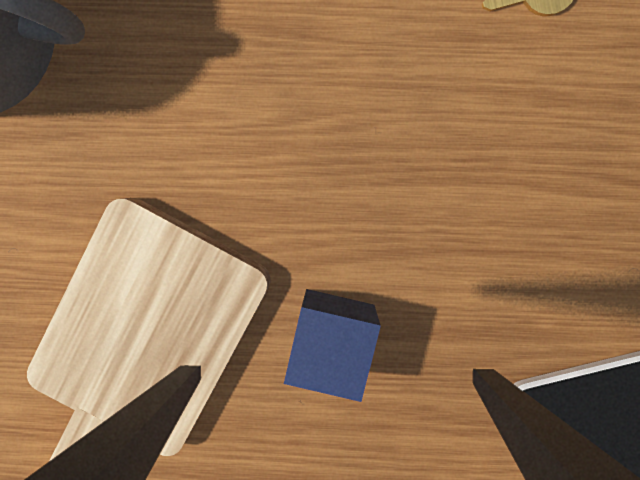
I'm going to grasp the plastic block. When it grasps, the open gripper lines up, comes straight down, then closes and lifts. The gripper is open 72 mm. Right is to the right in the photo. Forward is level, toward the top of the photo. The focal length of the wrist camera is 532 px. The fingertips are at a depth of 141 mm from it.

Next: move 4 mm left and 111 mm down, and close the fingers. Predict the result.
The fingers miss it, and close on air.

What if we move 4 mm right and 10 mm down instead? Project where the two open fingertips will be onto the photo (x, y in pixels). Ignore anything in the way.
(225, 359) and (479, 362)
